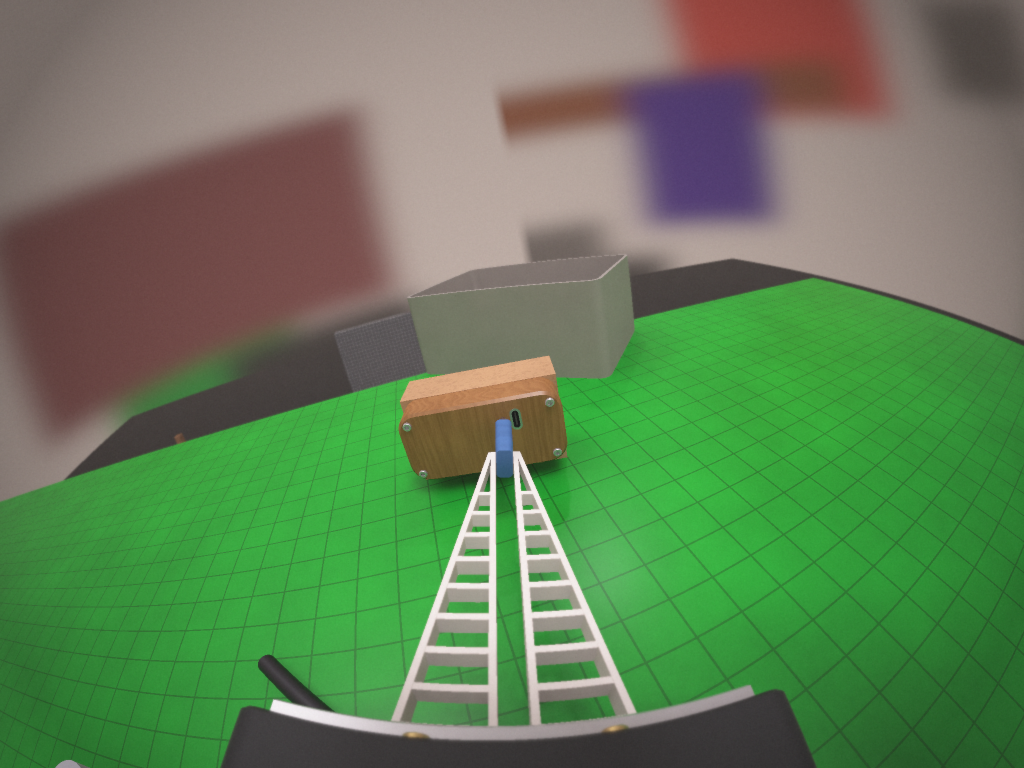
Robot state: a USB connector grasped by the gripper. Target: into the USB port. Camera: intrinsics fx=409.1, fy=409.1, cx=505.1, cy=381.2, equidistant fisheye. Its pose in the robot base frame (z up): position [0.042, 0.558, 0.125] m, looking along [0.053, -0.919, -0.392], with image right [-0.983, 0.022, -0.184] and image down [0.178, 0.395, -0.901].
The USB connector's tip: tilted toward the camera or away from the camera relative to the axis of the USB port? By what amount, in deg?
0°

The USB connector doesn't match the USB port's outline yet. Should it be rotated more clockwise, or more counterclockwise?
It should be rotated more counterclockwise.

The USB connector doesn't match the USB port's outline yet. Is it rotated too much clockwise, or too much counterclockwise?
It's rotated too much clockwise.

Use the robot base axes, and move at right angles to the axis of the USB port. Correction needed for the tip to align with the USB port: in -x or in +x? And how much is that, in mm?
-x, 6 mm

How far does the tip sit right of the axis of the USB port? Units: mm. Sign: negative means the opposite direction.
-6

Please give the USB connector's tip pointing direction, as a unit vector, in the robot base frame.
[0.00, -1.00, 0.00]

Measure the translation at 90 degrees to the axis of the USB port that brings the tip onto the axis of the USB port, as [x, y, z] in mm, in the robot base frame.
[-5.9, 0.0, 0.1]

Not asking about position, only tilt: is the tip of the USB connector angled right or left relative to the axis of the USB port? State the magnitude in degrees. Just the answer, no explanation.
0°

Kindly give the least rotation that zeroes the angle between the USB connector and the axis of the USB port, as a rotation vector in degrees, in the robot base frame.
[0, 0, 0]

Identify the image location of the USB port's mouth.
[516, 419]

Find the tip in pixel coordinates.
[503, 424]

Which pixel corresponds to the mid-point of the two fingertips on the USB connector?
[504, 456]

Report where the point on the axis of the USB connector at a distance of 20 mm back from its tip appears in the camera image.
[504, 449]

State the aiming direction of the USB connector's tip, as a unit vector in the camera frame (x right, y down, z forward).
[-0.02, -0.39, 0.92]

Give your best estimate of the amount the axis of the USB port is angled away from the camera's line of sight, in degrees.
29°

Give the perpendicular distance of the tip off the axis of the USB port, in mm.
6 mm
